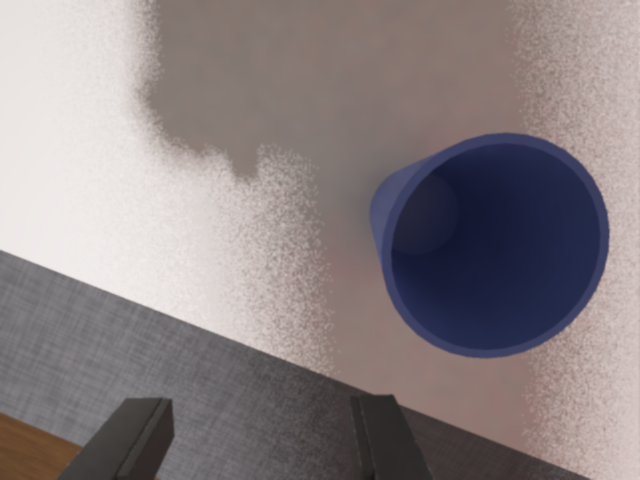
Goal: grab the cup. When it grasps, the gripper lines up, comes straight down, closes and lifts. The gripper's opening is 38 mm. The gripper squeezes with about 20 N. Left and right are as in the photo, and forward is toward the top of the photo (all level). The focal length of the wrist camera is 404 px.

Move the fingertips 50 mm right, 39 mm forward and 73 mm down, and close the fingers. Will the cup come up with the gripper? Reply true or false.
true
